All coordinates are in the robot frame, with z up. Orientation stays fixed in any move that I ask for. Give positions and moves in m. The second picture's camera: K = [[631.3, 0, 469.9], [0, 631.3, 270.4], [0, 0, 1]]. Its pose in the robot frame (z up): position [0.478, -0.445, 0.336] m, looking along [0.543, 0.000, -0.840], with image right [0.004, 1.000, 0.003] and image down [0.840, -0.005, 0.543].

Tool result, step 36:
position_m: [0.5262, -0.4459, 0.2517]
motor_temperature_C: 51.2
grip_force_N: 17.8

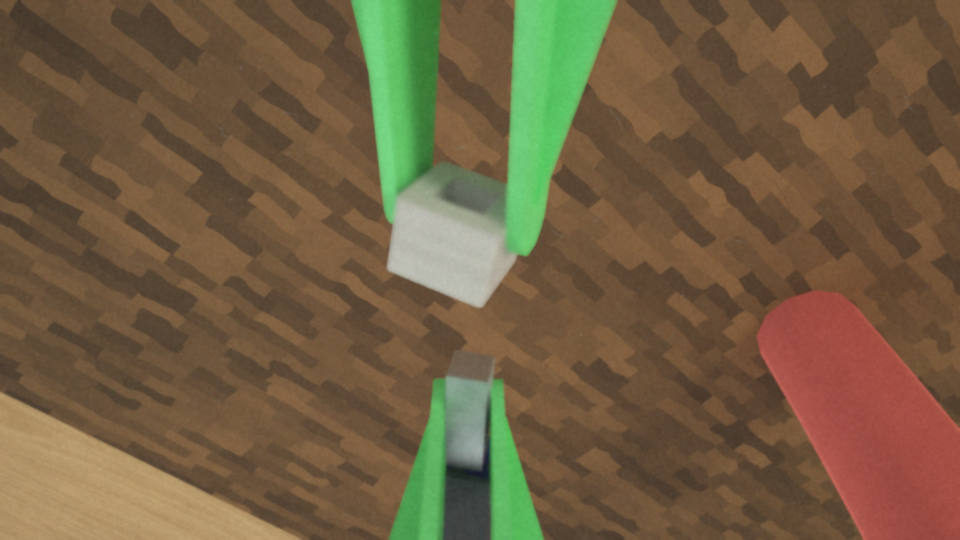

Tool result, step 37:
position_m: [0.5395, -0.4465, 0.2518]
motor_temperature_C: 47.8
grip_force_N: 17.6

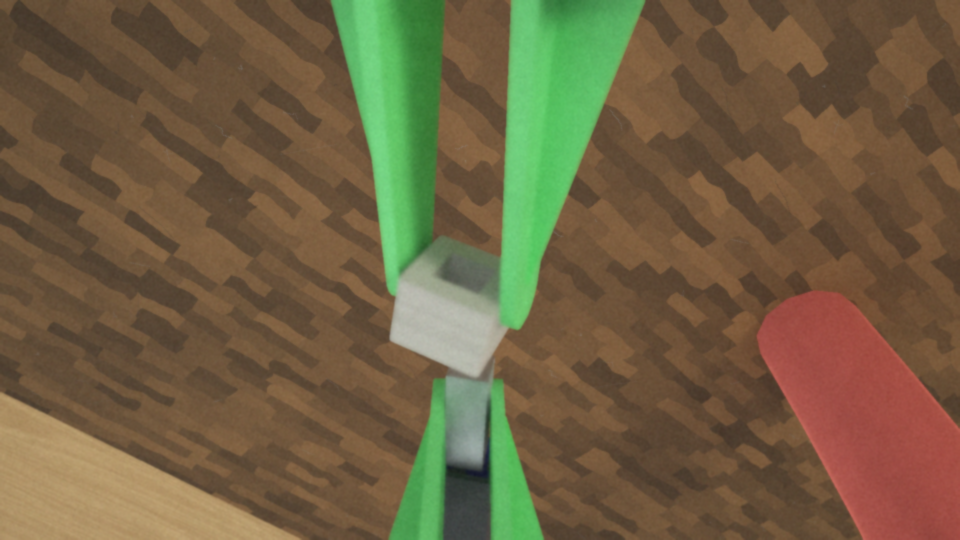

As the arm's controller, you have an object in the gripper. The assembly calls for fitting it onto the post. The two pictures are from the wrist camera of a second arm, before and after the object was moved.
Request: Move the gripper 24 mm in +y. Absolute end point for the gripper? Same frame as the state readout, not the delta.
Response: [0.5395, -0.4225, 0.2518]
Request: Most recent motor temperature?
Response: 47.8 C
